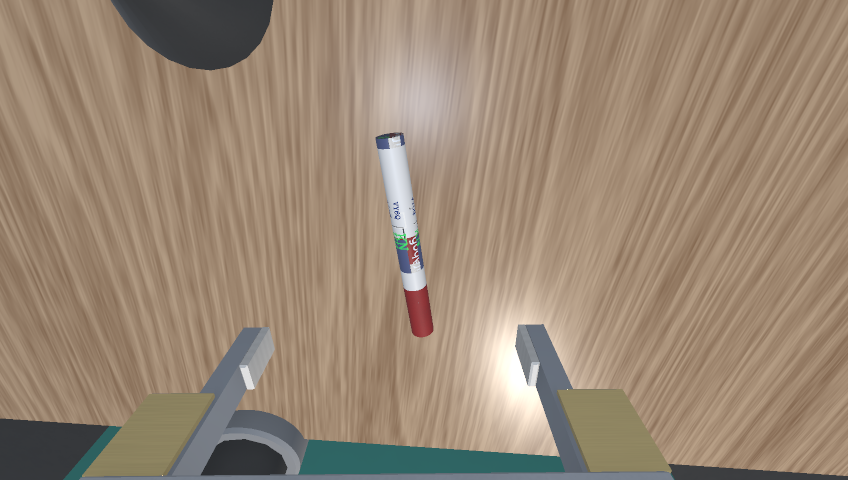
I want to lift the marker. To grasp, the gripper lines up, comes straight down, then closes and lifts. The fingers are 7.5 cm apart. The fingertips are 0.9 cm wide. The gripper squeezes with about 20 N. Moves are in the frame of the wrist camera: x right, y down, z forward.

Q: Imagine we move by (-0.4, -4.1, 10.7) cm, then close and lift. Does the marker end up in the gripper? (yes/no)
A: no
